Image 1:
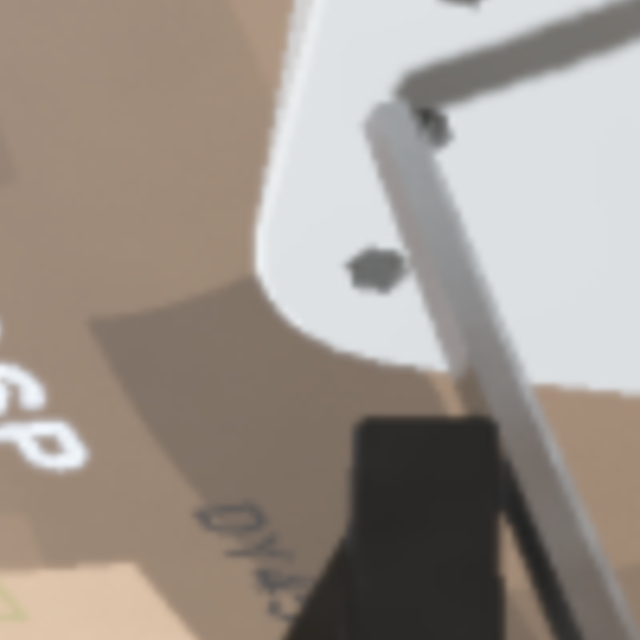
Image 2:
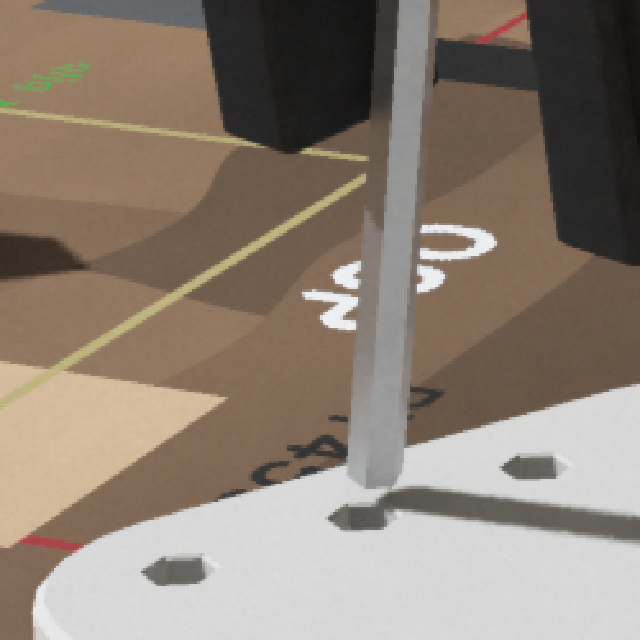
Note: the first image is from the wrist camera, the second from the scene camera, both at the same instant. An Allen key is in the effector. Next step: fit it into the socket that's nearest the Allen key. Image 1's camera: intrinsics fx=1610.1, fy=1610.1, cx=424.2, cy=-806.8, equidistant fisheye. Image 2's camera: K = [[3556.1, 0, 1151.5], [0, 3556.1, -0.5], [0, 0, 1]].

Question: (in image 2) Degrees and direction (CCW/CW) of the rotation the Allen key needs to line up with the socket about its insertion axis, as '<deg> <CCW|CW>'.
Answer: 14 CW
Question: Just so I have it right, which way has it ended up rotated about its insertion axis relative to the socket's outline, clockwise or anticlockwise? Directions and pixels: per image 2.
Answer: Anticlockwise
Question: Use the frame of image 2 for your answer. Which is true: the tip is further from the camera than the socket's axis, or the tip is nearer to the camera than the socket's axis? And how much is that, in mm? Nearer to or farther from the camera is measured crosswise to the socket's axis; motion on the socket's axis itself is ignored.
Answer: 3.0 mm further
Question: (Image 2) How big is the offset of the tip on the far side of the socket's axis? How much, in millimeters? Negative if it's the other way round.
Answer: 3.0
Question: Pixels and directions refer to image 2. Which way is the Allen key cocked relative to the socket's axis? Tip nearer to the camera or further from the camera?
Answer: further
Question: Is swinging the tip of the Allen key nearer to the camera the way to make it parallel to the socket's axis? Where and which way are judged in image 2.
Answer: yes
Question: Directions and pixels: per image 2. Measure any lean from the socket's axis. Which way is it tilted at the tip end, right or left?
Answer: left
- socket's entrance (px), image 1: (420, 134)
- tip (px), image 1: (389, 118)
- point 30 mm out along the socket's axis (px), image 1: (409, 492)
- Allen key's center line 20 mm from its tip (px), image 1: (479, 352)
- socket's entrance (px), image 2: (364, 516)
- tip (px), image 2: (374, 475)
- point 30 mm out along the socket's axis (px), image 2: (337, 73)
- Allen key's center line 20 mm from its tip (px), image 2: (392, 222)
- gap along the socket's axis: 1.4 mm
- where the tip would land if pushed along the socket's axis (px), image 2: (375, 495)
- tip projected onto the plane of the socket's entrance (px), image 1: (390, 104)
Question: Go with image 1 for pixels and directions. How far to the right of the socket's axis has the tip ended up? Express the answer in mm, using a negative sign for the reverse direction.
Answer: -1.9
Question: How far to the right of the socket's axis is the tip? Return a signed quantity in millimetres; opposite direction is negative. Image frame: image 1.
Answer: -1.9
